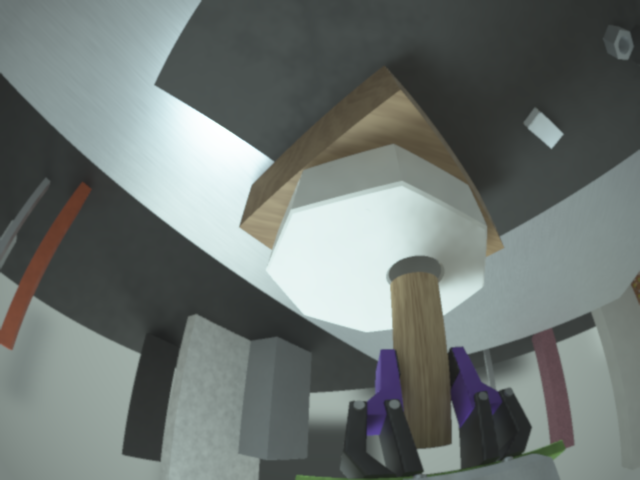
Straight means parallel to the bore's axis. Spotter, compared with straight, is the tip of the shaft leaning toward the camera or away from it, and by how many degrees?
Toward the camera, 8°
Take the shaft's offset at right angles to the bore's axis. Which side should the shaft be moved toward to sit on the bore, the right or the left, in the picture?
right
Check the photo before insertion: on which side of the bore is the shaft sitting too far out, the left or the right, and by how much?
The left, 1.5 mm
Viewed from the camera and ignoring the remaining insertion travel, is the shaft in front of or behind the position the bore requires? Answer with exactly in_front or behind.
behind
